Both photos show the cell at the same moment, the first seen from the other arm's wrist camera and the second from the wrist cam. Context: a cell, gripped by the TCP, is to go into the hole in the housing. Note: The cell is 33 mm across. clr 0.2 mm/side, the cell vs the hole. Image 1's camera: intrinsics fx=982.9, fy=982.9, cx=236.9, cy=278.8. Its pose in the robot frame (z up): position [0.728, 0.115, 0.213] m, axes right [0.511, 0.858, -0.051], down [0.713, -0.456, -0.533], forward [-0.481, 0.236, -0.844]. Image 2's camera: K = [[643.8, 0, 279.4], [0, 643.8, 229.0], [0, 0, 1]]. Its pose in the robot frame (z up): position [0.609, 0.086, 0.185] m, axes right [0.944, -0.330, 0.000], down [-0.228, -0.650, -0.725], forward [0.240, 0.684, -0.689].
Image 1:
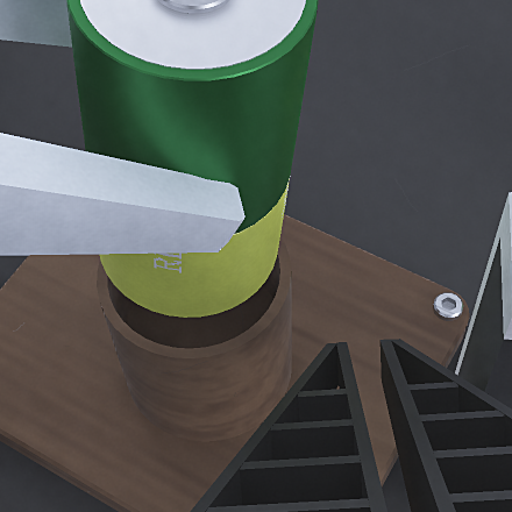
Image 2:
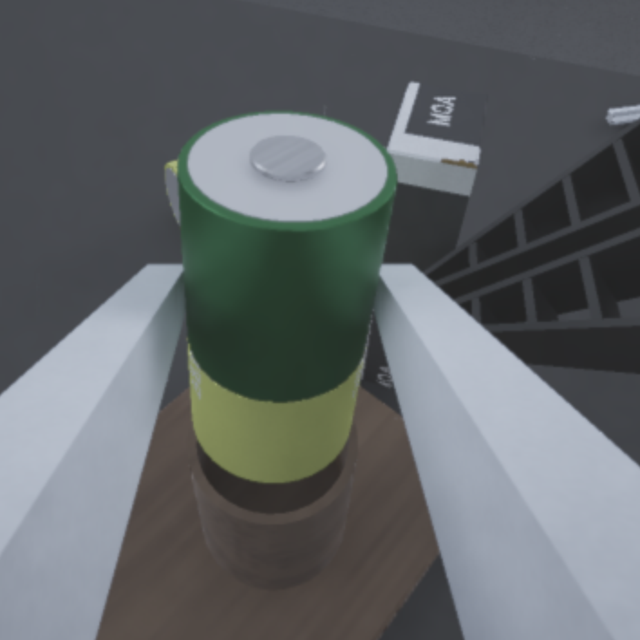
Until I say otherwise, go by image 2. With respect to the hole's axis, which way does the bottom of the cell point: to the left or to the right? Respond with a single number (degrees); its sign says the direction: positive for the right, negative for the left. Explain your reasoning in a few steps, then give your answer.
Bottom at (272, 410)
50 mm back along its center line: (284, 219)
If it were straight, that would be at (269, 239)
The difference has a component of 15.1 px to the right
At about 6.34 px/mm, that's 15.1 / 6.34 = 2.4 mm
Its top leans asin(2.4 / 50) = 3° that way, so its bottom points to the left
Final answer: -3

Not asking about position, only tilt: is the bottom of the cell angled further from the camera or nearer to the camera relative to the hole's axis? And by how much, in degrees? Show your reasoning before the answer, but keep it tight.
Bottom at (272, 410)
50 mm back along its center line: (284, 219)
If it were straight, that would be at (269, 239)
The difference has a component of 20.9 px further from the camera
At about 4.37 px/mm, that's 20.9 / 4.37 = 4.8 mm
Its top leans asin(4.8 / 50) = 6° that way, so its bottom points nearer to the camera
Final answer: Nearer, 6 degrees

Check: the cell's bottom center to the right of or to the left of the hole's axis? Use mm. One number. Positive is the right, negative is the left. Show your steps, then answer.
Bottom at (272, 410), hole at (272, 437)
Gap along the axis ≈ 11.0 mm
Pushed straight in, it lands at (272, 437)
Its miss has a component of 0.0 px to the left
Scale that way ≈ 4.55 px/mm
Offset = 0.0 / 4.55 = 0.0 mm
Final answer: 0.0
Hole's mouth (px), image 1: (193, 271)
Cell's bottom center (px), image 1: (188, 239)
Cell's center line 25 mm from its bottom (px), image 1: (190, 154)
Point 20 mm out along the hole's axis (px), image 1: (183, 210)
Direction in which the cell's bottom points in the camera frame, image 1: [-0.05, 0.51, 0.86]
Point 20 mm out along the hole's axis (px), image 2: (271, 386)
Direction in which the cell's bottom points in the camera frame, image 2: [-0.05, 0.79, 0.62]
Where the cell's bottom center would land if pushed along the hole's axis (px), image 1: (193, 271)
